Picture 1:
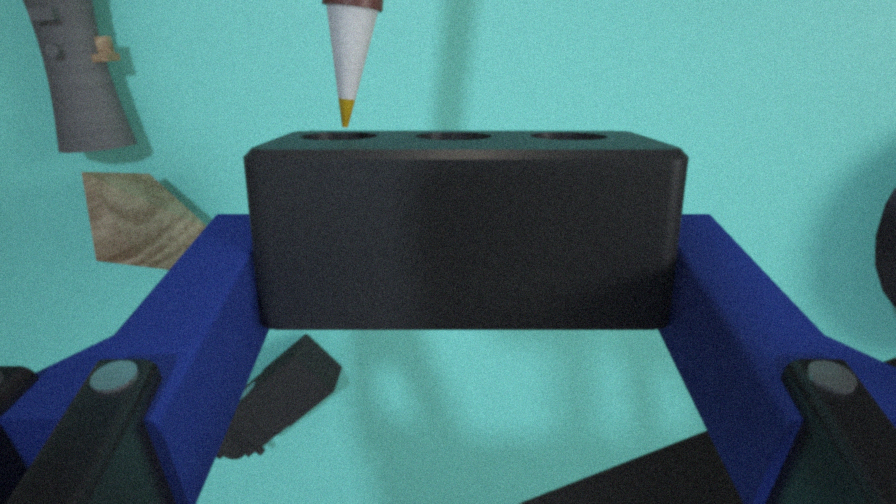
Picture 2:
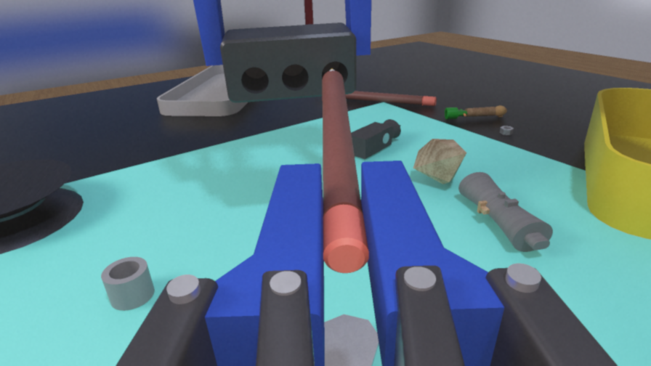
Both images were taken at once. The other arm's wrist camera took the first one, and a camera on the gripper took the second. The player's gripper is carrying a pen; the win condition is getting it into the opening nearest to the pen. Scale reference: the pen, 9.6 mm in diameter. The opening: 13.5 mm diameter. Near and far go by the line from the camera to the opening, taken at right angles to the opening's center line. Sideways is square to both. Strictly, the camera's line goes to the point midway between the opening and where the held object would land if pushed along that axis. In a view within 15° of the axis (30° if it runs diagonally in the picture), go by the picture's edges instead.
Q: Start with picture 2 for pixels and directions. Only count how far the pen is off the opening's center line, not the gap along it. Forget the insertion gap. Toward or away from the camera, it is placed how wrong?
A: Too much toward the camera
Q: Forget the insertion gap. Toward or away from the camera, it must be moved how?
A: Away from the camera
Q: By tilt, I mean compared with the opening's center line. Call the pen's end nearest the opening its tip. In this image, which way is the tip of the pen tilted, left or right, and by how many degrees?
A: Right, 6 degrees
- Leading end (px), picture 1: x=345, y=127
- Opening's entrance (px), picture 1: x=339, y=136
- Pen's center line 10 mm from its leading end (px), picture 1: x=348, y=65
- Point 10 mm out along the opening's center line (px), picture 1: x=336, y=76
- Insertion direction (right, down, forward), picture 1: [0.00, 0.96, 0.29]
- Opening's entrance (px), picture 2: x=334, y=74
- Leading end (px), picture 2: x=331, y=69
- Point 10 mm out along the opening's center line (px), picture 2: x=337, y=80
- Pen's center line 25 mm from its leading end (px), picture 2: x=333, y=85
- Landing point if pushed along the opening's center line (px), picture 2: x=331, y=68
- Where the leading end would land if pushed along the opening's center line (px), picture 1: x=345, y=137
